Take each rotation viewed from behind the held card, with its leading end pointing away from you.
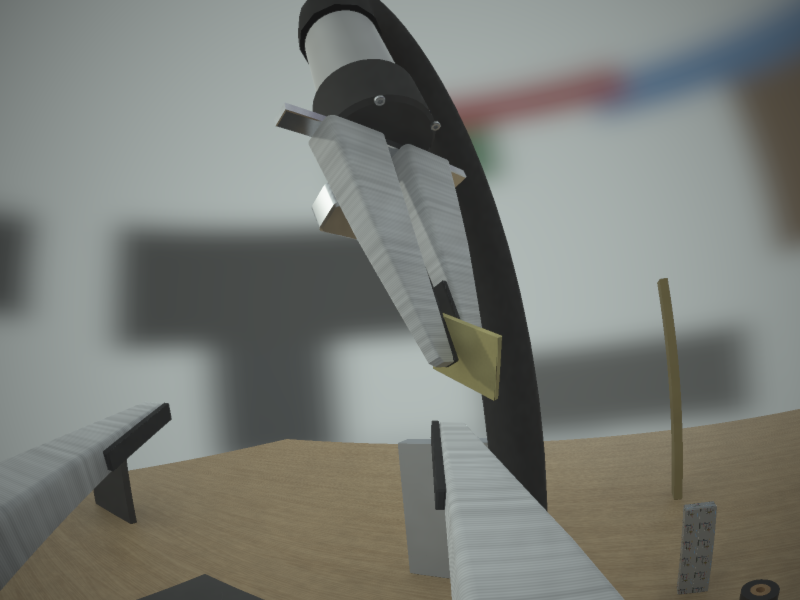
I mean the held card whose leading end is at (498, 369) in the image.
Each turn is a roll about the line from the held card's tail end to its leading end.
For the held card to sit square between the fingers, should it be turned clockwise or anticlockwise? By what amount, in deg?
anticlockwise, 19.6 degrees
